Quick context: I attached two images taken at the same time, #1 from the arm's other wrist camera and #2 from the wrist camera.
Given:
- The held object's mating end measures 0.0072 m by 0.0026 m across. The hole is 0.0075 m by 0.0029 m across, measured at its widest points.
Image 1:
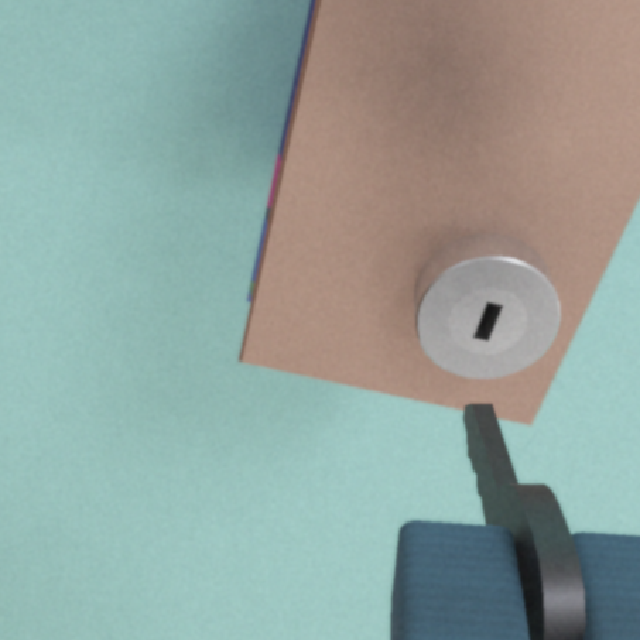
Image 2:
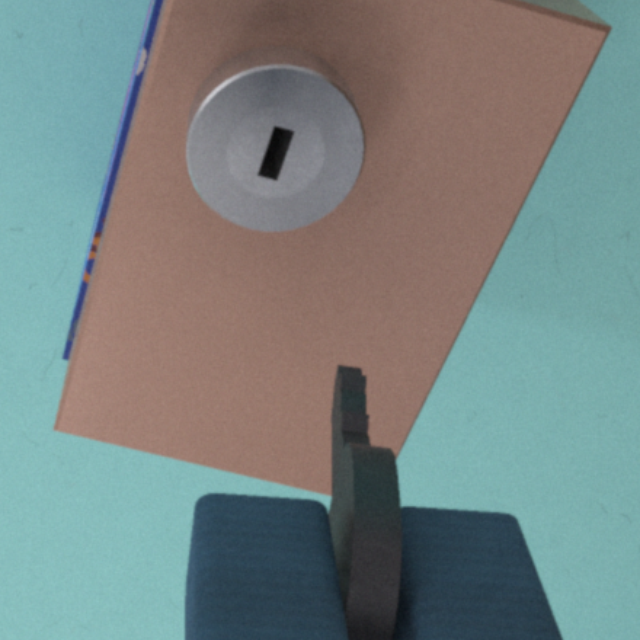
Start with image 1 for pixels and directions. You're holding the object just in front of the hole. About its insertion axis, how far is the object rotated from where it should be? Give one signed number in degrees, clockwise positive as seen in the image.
-11°

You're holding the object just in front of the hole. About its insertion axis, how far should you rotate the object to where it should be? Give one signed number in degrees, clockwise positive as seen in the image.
+11°

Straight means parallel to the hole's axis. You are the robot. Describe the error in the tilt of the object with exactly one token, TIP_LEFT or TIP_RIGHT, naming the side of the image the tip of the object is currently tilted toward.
TIP_LEFT

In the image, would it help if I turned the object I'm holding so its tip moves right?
Yes

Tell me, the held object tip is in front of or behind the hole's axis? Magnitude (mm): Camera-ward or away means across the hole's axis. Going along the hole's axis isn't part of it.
In front, 11 mm

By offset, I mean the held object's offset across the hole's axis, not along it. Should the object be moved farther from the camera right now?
Yes

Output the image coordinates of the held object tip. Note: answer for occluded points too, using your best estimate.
(473, 412)

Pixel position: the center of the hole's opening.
(487, 321)

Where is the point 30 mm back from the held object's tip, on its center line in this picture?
(530, 600)

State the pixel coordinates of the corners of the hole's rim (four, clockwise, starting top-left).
(487, 301), (503, 305), (488, 341), (472, 337)

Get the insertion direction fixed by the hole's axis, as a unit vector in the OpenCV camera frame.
[0.01, -0.57, 0.82]

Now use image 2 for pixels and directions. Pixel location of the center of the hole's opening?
(275, 153)

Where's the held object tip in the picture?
(348, 374)

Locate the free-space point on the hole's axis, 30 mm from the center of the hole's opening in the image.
(290, 256)

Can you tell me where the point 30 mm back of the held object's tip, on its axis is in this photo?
(355, 580)

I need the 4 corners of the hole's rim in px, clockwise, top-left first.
(274, 125), (294, 131), (277, 180), (257, 175)

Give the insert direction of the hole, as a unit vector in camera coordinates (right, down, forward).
[0.04, -0.51, 0.86]

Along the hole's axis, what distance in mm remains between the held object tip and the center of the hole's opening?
38 mm

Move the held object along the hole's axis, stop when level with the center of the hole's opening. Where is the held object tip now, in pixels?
(316, 222)

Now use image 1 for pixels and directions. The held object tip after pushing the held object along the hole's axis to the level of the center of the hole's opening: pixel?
(453, 267)
